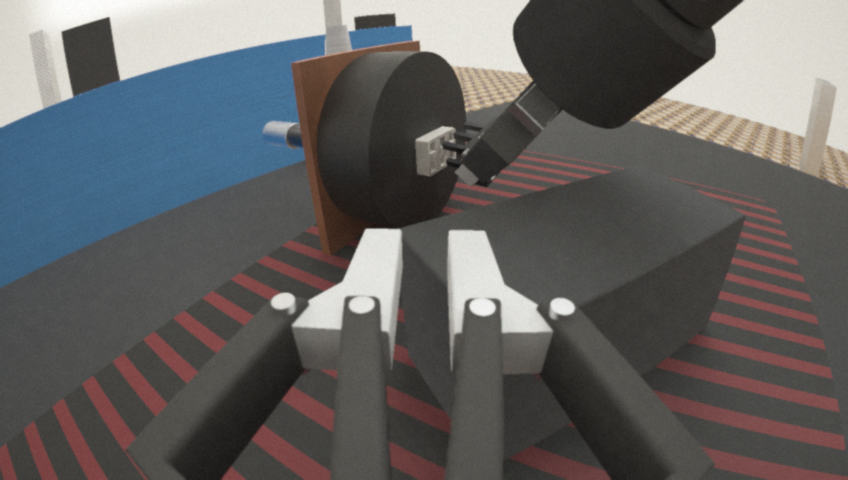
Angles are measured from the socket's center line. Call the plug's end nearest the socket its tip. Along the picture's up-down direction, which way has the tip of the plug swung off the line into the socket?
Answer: Upward
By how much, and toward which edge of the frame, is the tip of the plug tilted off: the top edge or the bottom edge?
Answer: 4° toward the top edge
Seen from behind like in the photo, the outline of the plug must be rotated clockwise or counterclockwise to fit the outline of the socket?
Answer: clockwise
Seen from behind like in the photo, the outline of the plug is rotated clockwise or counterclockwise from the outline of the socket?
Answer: counterclockwise
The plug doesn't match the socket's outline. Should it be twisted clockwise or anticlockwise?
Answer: clockwise
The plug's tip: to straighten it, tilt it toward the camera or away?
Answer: Toward, by 7°.
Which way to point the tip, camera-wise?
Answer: Toward the camera.
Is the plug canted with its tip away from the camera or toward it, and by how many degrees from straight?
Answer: Tip away from the camera, 7°
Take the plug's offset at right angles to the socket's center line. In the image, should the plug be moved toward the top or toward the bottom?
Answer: Bottom
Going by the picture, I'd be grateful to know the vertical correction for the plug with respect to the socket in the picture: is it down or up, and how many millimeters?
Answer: Down, 6.3 mm
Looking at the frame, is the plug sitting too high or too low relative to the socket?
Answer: Too high
